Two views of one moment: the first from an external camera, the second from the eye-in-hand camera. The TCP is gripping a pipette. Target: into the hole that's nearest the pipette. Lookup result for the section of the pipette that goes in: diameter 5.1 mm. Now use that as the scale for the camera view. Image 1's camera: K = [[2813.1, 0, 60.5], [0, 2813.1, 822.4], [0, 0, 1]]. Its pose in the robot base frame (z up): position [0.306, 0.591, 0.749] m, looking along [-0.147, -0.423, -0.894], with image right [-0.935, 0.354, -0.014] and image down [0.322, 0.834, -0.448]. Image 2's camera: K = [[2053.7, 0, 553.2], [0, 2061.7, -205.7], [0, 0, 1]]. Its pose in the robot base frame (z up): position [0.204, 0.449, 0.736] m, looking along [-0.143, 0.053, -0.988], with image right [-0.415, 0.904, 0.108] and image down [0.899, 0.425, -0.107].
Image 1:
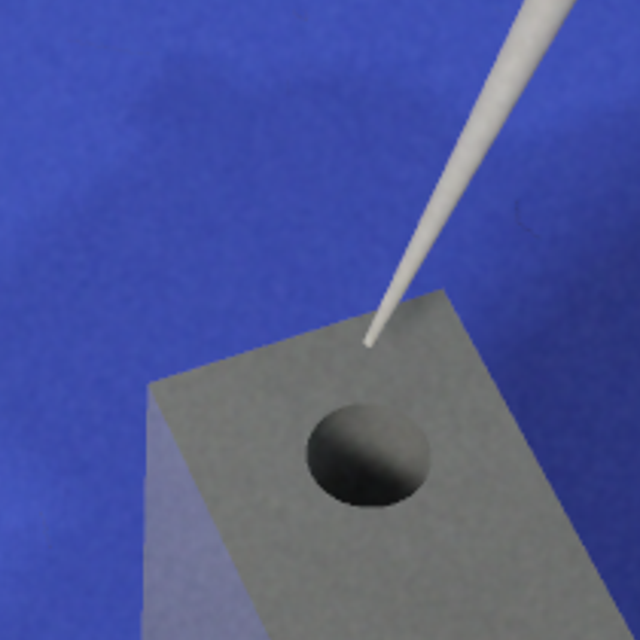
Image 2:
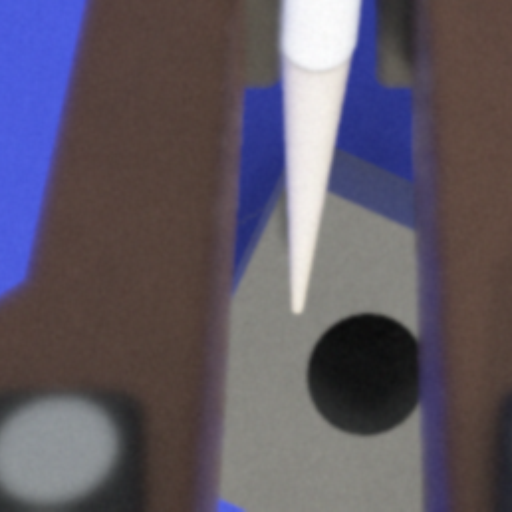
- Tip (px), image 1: [368, 343]
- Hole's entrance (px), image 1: [368, 455]
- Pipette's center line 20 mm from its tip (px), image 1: [466, 158]
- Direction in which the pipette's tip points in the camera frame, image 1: [-0.35, 0.68, 0.65]
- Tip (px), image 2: [297, 307]
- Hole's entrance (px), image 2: [366, 374]
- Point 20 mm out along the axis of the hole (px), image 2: [371, 414]
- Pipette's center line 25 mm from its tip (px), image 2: [305, 196]
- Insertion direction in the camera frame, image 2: [-0.11, 0.11, 0.99]
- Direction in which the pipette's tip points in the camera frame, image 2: [-0.13, 0.57, 0.81]
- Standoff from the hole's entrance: 4 mm
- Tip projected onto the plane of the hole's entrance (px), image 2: [298, 301]
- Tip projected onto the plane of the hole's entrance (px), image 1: [364, 369]
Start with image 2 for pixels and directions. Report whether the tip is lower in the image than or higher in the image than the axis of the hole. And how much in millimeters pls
Higher, 7 mm
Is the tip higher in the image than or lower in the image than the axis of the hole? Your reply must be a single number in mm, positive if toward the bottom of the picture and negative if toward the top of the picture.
-7
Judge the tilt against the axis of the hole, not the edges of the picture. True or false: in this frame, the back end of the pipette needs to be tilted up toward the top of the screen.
False
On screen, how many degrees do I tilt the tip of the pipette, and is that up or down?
28°, up
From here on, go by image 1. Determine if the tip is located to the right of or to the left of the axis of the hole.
Left
